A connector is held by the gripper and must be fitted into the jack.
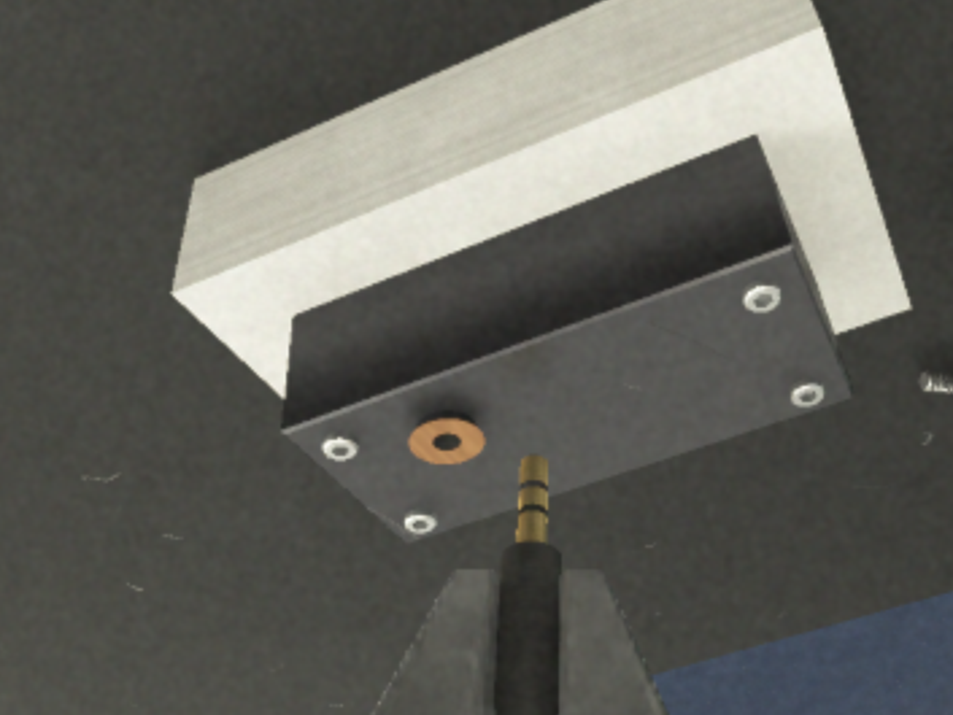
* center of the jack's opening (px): (446, 442)
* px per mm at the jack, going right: 7.8
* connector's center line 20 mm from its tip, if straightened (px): (547, 605)

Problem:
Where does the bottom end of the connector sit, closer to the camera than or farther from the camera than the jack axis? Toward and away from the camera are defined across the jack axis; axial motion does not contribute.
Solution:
closer

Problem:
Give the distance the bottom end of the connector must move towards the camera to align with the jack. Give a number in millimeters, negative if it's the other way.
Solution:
-2.4
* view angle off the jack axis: 54 deg
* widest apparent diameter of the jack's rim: 29 px
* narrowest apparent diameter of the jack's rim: 17 px
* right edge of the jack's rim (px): (461, 441)
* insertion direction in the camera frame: [-0.09, -0.73, 0.67]
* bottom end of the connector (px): (534, 460)

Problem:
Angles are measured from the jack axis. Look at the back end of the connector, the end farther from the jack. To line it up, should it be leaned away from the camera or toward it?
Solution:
Away

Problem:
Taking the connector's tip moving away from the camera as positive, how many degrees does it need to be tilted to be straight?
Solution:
-2°
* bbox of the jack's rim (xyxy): [432, 433, 461, 450]

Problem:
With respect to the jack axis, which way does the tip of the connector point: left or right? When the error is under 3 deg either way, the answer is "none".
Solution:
right
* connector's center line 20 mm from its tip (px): (530, 604)
